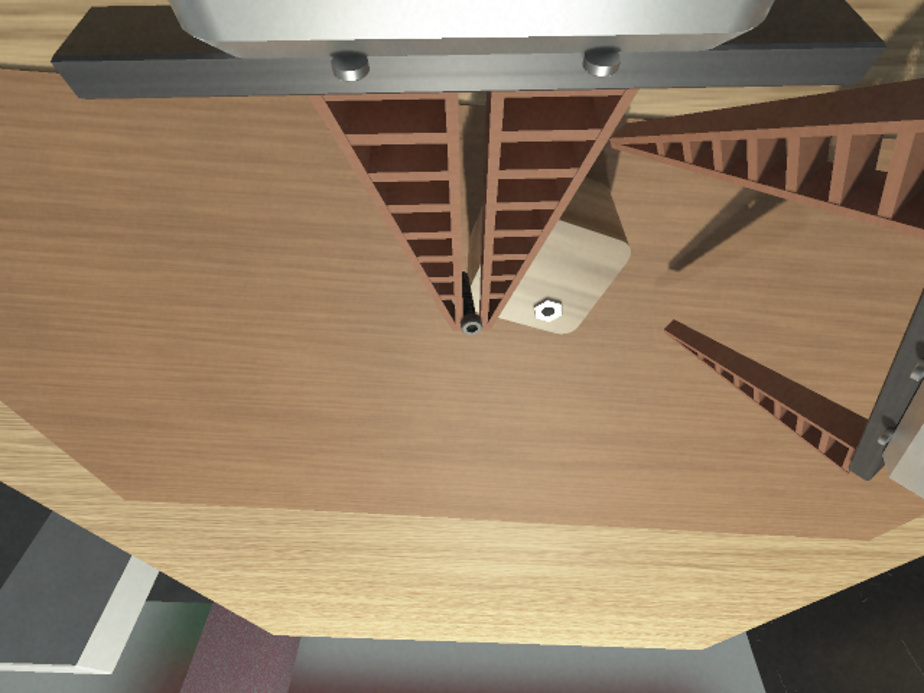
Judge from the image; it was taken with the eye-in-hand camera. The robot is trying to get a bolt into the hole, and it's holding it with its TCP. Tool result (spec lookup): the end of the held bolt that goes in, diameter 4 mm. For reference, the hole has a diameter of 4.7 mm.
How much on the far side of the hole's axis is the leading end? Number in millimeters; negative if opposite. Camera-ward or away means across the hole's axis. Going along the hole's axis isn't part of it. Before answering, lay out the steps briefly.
Leading end at [462, 275], hole at [548, 311]
Gap along the axis ≈ 2.6 mm
Pushed straight in, it lands at [462, 270]
Its miss has a component of 44.9 px to the near side
Scale that way ≈ 2.26 px/mm
Offset = 44.9 / 2.26 = 19.9 mm
=> -19.9
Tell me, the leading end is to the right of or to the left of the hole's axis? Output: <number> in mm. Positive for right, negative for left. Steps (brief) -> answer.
Leading end at [462, 275], hole at [548, 311]
Gap along the axis ≈ 2.6 mm
Pushed straight in, it lands at [462, 270]
Its miss has a component of 84.0 px left
Scale that way ≈ 2.99 px/mm
Offset = 84.0 / 2.99 = 28.1 mm
=> -28.1
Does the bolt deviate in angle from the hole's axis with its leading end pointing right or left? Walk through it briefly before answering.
Leading end at [462, 275]
20 mm back along its center line: [470, 320]
If it were straight, that would be at [459, 320]
The difference has a component of 11.0 px right
At about 3.45 px/mm, that's 11.0 / 3.45 = 3.2 mm
Its tail end leans asin(3.2 / 20) = 9° that way, so its leading end points left
=> Left
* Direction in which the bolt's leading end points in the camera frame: [-0.13, -0.74, 0.66]
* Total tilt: 9°
